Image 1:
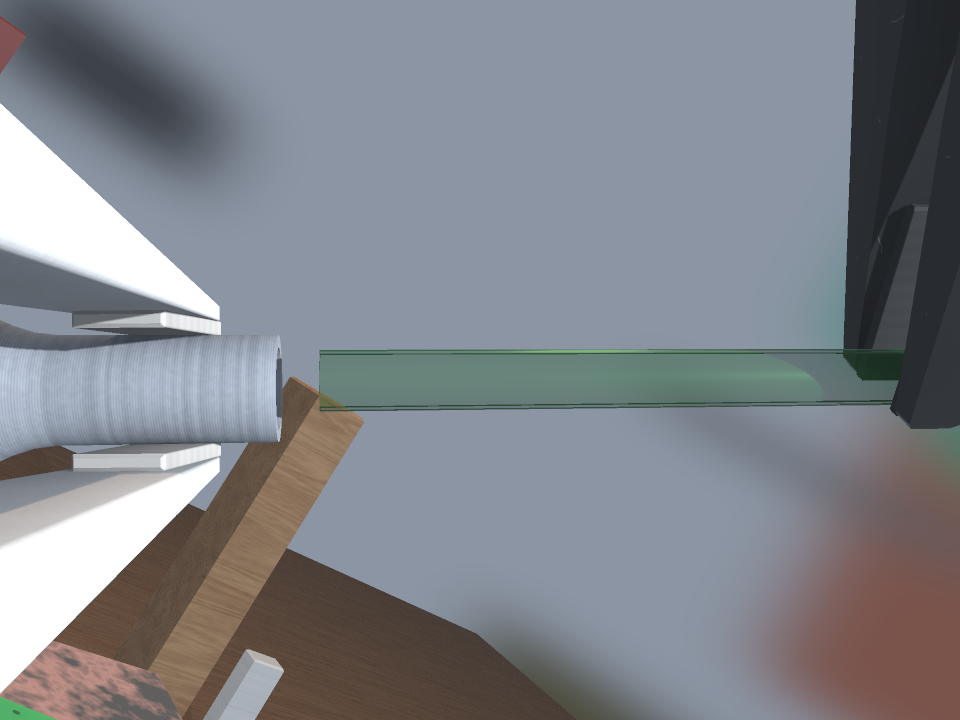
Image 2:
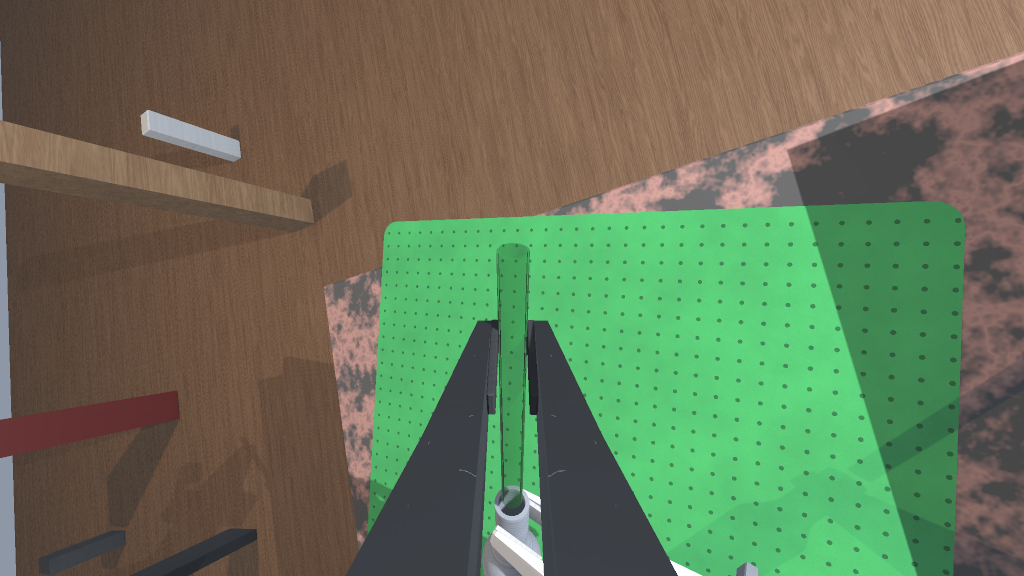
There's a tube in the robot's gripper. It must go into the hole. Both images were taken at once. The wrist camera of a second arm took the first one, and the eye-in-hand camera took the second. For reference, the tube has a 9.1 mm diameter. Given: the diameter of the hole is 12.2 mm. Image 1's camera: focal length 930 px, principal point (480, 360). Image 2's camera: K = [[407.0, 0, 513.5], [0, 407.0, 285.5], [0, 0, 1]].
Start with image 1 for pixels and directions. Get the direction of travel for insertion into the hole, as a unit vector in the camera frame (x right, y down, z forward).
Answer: [-0.99, 0.00, -0.14]

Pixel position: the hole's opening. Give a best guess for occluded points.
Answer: (278, 388)

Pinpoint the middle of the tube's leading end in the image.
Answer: (319, 380)

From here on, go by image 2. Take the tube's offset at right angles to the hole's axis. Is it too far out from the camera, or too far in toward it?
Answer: Too far in toward the camera, 1.3 mm.

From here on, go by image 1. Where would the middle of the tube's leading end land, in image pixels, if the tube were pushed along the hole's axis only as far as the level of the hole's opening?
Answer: (278, 381)

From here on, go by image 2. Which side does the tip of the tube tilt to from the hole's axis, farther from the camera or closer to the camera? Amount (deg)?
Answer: 0 degrees

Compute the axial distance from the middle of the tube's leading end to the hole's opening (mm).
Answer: 6.0

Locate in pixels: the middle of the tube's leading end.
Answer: (512, 498)

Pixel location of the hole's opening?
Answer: (511, 502)

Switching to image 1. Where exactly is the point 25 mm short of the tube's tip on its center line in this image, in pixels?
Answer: (486, 379)

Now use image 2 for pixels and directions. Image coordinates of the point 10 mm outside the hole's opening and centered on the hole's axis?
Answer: (512, 490)

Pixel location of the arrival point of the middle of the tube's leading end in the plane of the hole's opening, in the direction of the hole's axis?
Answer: (512, 505)

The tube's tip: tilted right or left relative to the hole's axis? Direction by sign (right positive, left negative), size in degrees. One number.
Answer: 0

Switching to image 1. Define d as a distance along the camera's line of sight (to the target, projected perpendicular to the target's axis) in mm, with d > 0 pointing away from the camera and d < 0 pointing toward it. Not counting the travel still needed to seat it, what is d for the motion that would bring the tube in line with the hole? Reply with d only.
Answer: 0.7

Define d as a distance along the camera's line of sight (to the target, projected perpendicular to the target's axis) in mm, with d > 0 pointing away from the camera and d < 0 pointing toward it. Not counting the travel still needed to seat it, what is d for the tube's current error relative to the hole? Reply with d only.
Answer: -0.7
